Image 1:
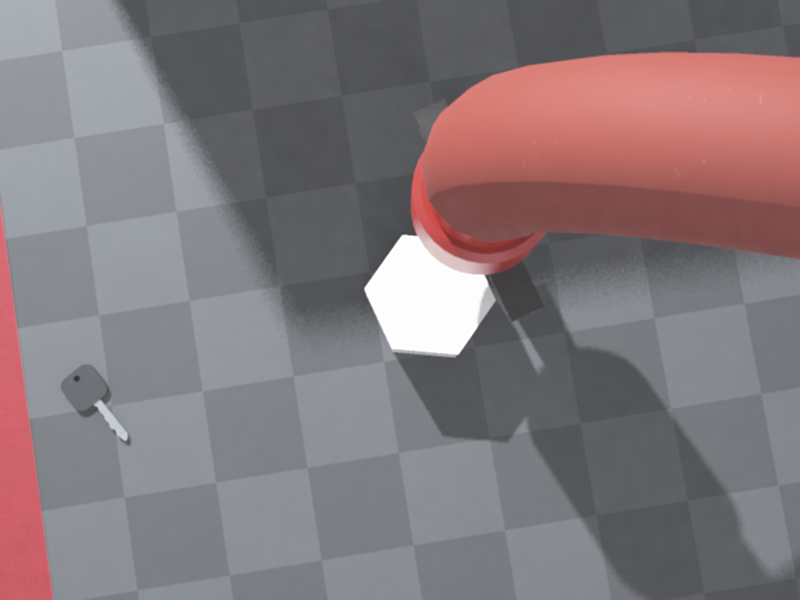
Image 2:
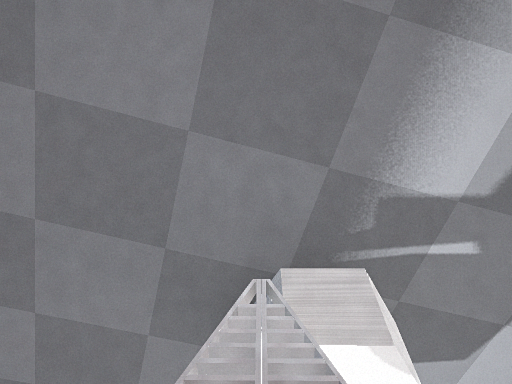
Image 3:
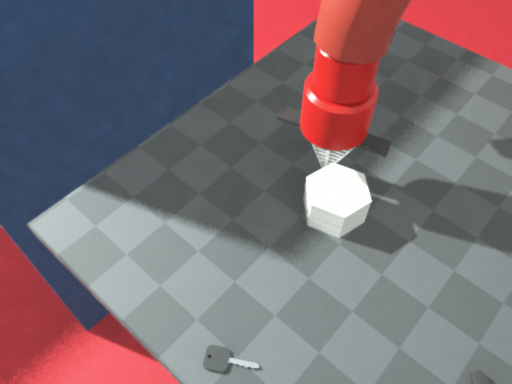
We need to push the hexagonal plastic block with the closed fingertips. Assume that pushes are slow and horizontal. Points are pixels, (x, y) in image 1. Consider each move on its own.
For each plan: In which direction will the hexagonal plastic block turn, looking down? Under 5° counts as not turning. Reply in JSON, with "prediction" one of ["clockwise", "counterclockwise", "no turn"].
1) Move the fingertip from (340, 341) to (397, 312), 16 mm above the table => {"prediction": "no turn"}
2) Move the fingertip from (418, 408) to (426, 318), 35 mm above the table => {"prediction": "no turn"}
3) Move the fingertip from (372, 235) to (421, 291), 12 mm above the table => {"prediction": "no turn"}
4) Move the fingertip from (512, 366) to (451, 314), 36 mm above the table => {"prediction": "no turn"}
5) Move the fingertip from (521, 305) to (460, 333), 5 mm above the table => {"prediction": "clockwise"}
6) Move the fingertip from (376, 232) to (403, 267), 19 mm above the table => {"prediction": "no turn"}
